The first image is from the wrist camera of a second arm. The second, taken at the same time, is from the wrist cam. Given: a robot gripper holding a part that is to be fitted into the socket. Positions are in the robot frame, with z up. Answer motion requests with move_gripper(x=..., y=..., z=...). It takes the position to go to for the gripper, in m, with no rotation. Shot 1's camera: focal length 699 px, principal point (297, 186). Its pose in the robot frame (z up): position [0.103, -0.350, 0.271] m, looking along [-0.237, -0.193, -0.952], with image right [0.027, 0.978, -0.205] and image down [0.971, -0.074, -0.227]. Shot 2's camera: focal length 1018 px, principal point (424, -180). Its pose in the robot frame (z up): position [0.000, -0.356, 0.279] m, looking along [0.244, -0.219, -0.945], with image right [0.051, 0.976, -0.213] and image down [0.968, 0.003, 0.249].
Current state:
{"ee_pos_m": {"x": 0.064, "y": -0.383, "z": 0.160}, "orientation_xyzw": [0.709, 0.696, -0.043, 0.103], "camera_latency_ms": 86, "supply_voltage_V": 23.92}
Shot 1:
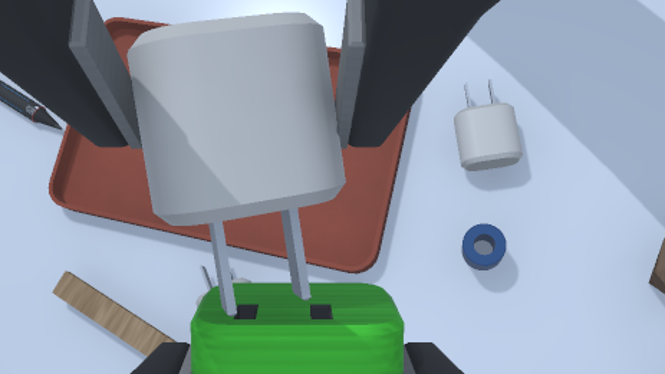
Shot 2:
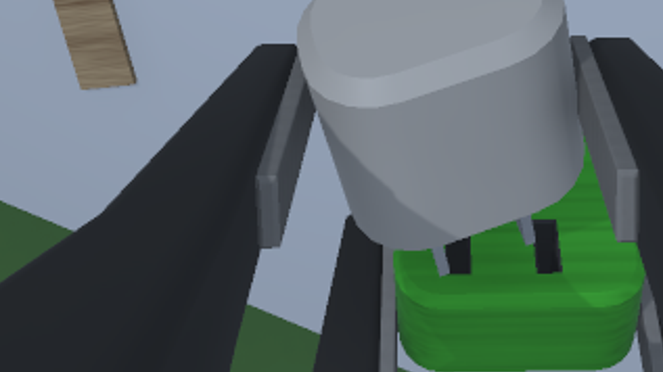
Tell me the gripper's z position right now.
0.160 m
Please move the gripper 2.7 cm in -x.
move_gripper(x=0.037, y=-0.383, z=0.160)
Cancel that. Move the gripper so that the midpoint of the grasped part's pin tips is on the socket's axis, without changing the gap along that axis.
move_gripper(x=0.064, y=-0.380, z=0.159)
